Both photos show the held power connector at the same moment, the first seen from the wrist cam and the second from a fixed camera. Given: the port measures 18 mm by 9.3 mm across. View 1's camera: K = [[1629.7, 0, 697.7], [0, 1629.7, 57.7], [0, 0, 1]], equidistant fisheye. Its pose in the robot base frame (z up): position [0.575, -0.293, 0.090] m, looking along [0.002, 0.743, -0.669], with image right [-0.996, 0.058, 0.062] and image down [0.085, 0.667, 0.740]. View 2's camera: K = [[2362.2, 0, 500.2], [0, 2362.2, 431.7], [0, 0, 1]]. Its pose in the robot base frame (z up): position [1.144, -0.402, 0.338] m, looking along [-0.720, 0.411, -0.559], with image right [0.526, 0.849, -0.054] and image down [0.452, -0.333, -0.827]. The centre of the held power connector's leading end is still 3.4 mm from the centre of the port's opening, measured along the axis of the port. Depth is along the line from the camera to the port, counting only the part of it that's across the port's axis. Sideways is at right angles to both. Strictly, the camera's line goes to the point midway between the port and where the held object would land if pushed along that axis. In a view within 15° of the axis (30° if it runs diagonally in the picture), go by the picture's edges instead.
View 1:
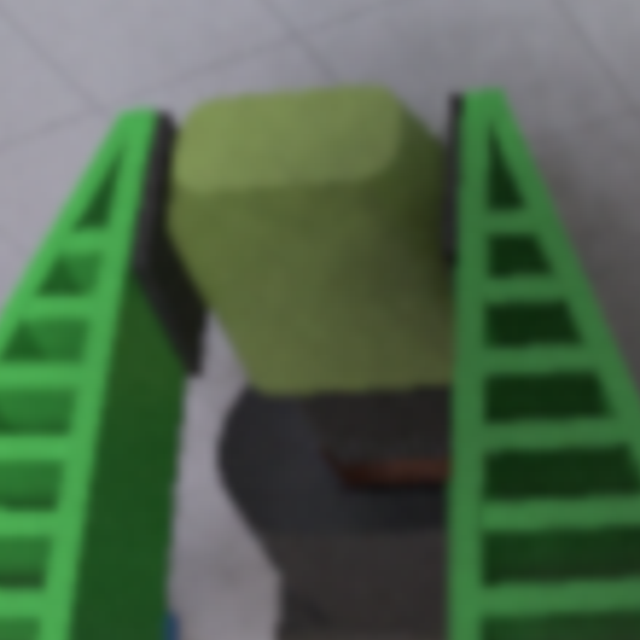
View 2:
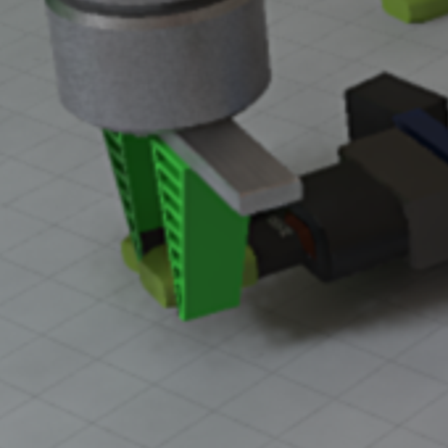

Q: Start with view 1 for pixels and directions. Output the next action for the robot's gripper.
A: It's lined up and straight, so push it straight in.
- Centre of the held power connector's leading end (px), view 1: (403, 421)
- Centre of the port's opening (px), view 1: (410, 439)
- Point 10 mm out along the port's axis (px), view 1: (388, 387)
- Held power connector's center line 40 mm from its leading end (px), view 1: (295, 160)
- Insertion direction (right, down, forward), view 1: [0.06, 0.67, 0.74]
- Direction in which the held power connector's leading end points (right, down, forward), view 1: [0.06, 0.67, 0.74]
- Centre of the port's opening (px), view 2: (299, 233)
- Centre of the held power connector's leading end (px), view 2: (289, 237)
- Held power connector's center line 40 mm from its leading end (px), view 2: (161, 280)
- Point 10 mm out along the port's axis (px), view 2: (268, 243)
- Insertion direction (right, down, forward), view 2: [0.85, -0.33, 0.41]
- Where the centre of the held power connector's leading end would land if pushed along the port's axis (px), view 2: (299, 233)
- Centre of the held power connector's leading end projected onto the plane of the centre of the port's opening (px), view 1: (410, 438)
